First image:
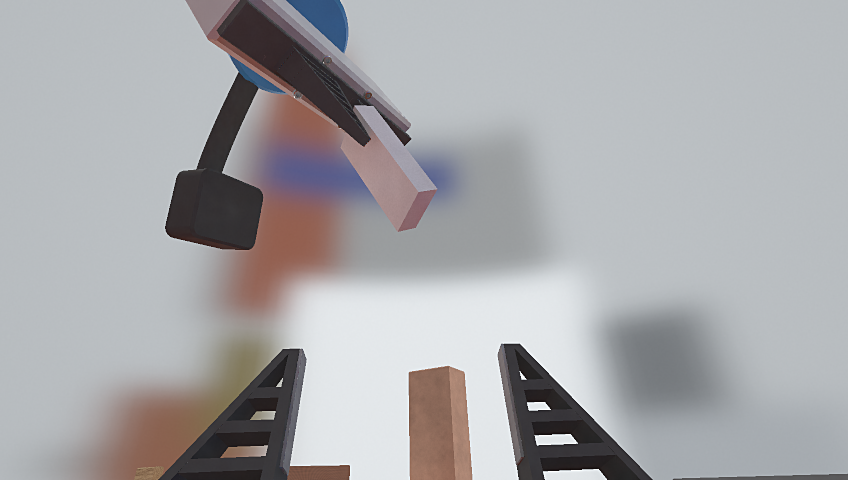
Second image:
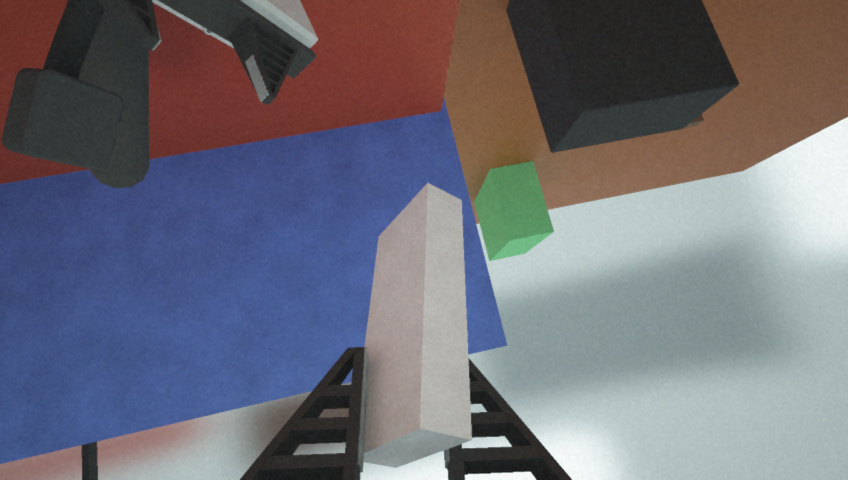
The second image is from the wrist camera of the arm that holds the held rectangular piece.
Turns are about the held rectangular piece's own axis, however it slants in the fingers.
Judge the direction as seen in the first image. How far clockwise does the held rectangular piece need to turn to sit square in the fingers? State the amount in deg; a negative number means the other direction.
32
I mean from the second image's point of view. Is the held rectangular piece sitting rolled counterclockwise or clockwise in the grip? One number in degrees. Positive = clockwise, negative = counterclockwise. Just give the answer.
32
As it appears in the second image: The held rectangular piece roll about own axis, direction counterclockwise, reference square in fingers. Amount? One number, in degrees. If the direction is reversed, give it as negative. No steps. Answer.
-32
